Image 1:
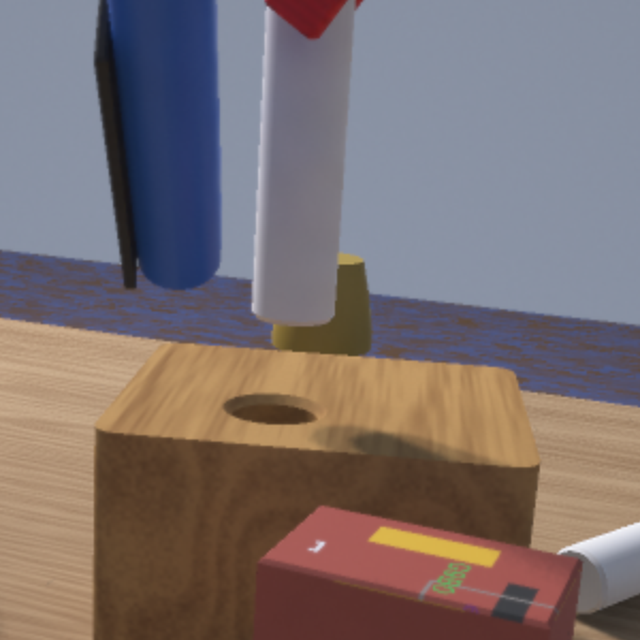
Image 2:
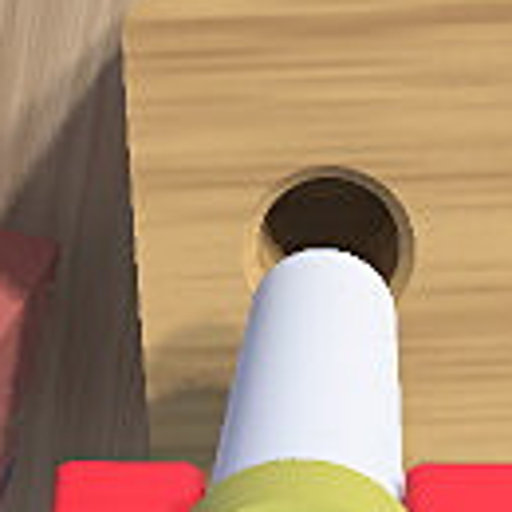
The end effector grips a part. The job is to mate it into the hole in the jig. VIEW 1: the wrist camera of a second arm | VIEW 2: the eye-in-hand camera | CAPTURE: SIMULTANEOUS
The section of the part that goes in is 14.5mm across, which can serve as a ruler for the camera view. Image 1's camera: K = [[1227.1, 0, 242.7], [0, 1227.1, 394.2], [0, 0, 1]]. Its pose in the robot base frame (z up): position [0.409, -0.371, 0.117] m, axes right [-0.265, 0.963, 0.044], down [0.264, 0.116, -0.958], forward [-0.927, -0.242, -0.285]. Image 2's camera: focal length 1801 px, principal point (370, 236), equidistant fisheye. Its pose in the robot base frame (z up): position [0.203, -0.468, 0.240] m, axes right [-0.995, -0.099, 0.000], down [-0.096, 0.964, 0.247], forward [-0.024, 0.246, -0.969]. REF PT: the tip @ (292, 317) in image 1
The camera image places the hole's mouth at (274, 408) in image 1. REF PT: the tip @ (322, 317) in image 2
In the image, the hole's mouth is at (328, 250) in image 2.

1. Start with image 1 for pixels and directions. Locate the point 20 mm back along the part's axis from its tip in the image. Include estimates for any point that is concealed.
(299, 203)

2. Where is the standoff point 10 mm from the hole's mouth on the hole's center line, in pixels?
(277, 354)

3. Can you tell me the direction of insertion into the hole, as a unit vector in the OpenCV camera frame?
[-0.04, 0.96, 0.28]

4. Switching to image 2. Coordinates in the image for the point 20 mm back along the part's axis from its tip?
(316, 383)

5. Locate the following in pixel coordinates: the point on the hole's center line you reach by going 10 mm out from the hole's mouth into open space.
(326, 275)

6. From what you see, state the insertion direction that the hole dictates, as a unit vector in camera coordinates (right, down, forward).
[0.00, -0.25, 0.97]

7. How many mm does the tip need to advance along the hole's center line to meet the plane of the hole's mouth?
17.1 mm

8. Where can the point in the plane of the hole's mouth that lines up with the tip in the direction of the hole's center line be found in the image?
(326, 271)

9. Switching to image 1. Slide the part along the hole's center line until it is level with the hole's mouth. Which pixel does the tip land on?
(287, 410)

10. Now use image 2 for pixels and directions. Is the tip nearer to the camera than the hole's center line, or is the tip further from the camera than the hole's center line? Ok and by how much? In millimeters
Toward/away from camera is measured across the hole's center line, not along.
further, 2.4 mm

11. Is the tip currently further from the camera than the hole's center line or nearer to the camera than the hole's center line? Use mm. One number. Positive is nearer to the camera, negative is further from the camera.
-2.4

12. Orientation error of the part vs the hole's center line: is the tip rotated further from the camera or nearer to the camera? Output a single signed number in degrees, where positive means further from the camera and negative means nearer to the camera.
0

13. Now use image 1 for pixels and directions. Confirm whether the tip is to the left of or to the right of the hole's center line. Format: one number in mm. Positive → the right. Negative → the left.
+2.3

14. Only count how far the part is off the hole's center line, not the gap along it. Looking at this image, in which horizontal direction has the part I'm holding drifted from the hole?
To the right.
